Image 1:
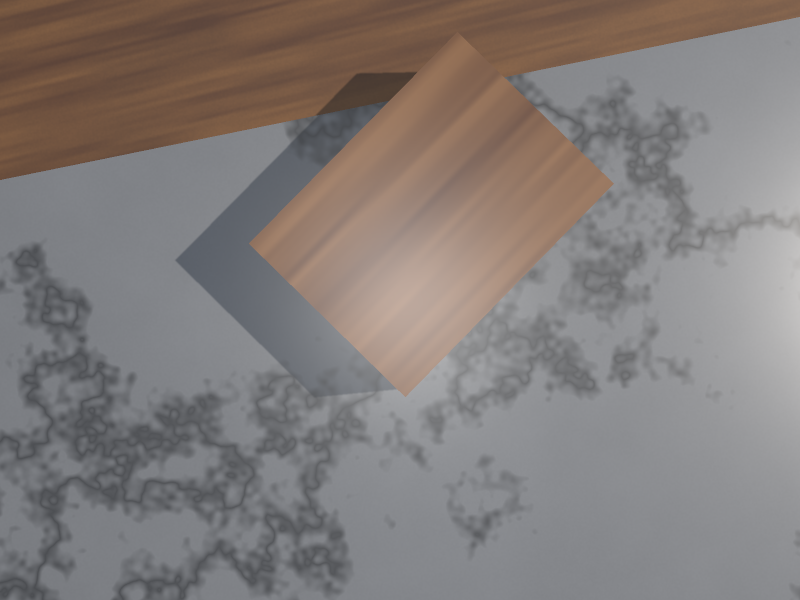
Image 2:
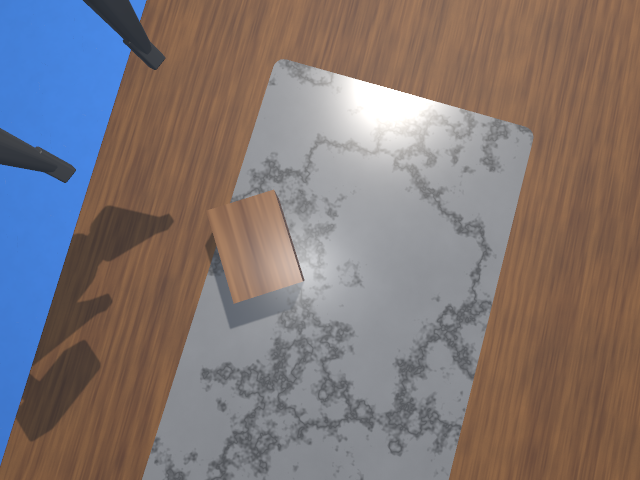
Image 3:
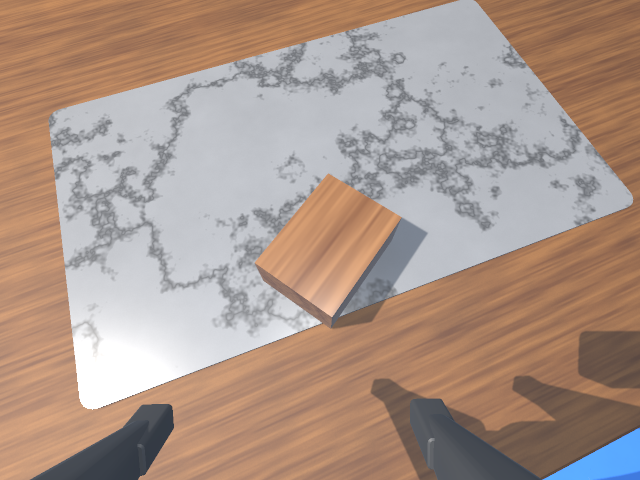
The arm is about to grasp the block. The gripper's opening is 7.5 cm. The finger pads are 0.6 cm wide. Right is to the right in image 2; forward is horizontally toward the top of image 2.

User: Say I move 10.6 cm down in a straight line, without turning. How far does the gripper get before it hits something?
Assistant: All the way
